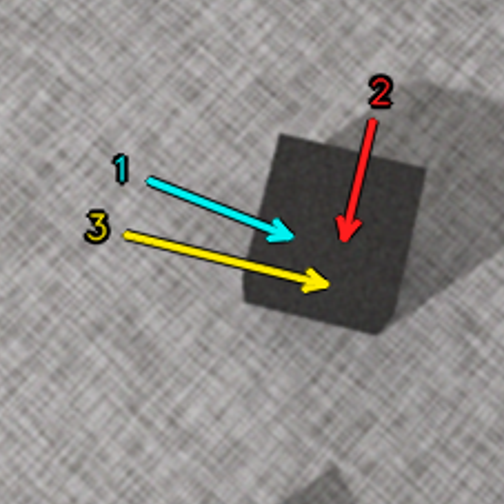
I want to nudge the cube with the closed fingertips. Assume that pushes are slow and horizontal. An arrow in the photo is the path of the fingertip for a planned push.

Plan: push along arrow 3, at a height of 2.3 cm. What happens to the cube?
It slides, and turns counterclockwise by about 45° (seen from above).

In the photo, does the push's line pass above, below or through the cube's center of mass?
Below it

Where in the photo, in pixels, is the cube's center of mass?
[330, 239]

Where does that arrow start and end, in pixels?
From [126, 235] to [324, 284]
